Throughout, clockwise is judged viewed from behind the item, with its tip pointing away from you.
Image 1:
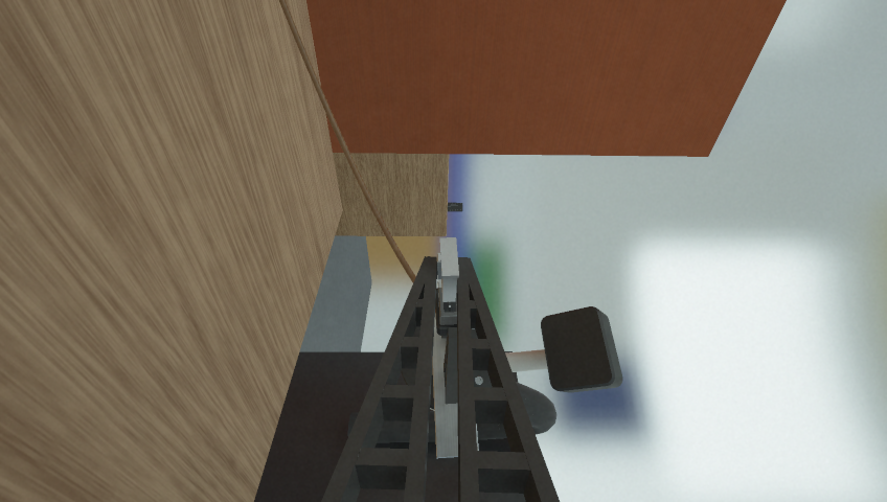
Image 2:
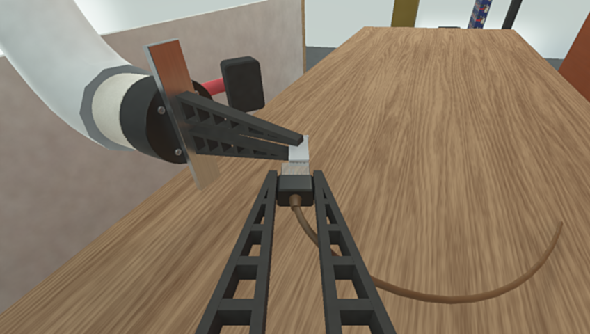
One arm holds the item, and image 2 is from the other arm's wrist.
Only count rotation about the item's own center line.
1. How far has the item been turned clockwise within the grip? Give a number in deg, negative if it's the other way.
-4.8
